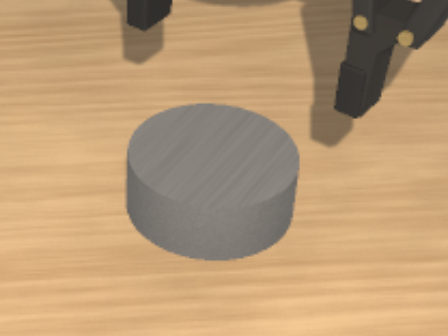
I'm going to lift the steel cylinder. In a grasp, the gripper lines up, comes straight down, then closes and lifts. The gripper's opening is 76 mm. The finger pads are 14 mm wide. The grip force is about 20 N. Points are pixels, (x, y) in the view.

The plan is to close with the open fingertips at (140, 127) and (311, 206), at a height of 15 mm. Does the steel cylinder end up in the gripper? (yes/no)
yes
